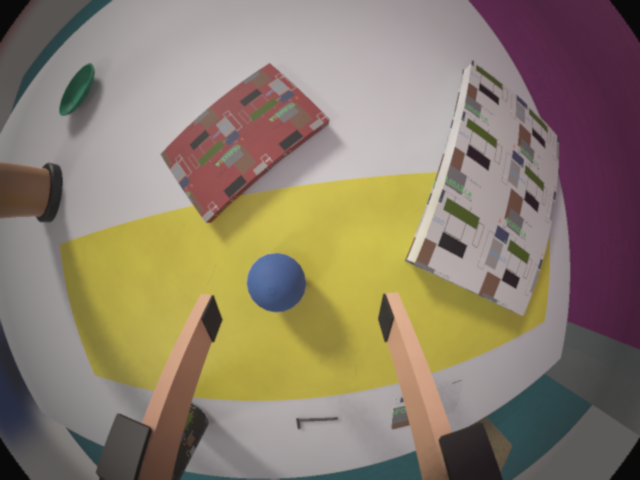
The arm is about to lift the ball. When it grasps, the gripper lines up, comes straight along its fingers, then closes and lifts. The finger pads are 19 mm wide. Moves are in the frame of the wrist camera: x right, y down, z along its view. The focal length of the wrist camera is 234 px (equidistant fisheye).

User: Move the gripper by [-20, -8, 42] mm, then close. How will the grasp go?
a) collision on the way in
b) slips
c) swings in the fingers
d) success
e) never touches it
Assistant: d

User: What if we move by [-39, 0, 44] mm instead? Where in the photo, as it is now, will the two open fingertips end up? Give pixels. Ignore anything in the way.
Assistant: [197, 288] and [310, 290]

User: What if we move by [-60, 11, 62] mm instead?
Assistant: [188, 295] and [285, 299]

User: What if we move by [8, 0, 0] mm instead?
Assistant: [232, 308] and [394, 305]

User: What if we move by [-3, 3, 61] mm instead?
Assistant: [246, 289] and [357, 288]
